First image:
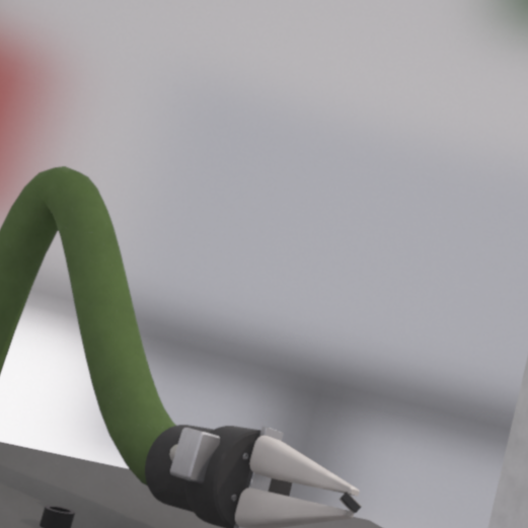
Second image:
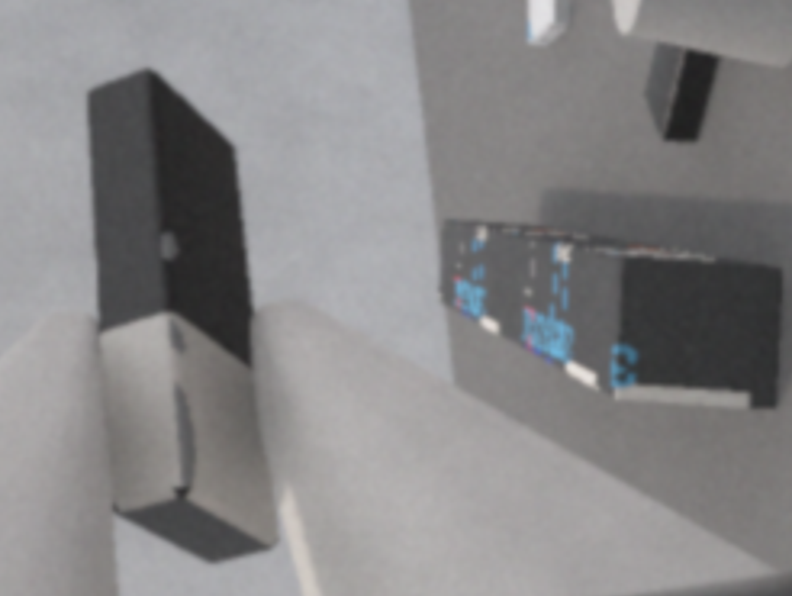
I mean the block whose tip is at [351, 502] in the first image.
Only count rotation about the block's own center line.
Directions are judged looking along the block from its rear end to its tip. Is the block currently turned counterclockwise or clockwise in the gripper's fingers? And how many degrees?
Counterclockwise, 30.2°

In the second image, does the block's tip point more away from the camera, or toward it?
Away
